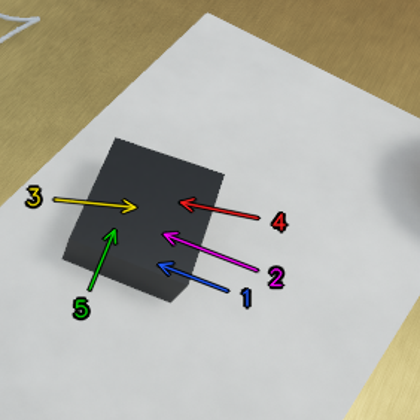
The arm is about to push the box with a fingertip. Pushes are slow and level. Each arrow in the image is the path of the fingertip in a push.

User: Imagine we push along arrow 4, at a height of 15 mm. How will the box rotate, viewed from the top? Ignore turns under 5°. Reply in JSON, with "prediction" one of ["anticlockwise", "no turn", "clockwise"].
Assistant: {"prediction": "anticlockwise"}
